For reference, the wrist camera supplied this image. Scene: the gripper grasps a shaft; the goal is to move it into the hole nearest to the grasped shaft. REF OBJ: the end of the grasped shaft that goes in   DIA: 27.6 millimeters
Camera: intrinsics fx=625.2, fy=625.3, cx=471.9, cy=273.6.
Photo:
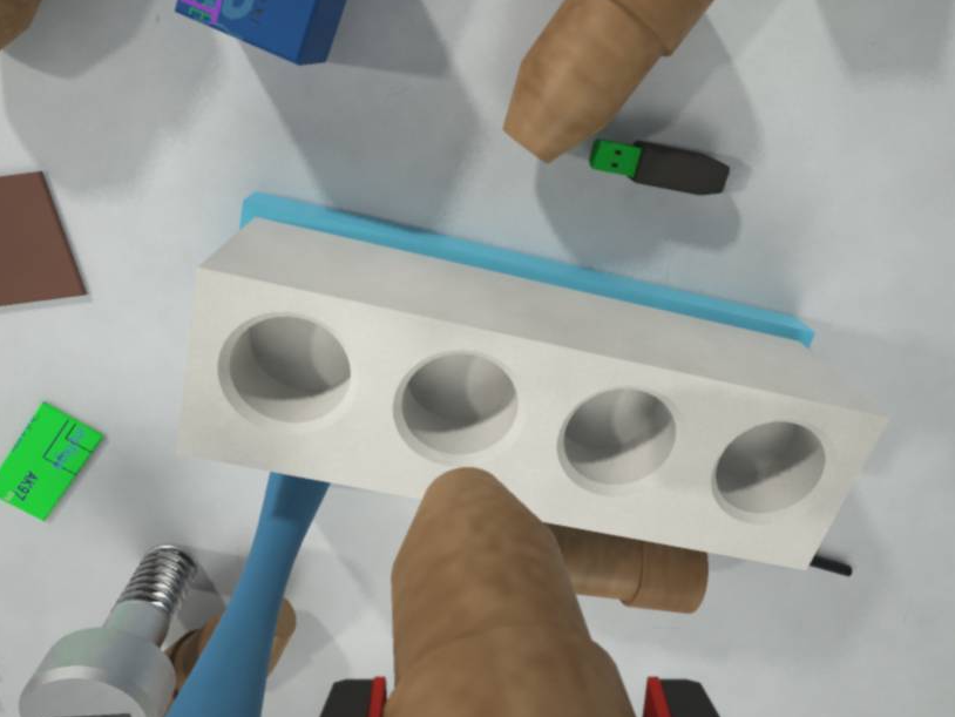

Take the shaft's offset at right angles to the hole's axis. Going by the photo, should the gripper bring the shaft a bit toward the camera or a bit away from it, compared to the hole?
A bit away from the camera, 1.8 mm.
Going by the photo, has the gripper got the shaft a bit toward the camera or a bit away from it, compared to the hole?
A bit toward the camera, 1.8 mm.
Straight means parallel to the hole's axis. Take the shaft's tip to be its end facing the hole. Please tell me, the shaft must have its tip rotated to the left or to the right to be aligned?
To the right.
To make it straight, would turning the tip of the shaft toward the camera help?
No
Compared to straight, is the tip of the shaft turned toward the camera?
Yes
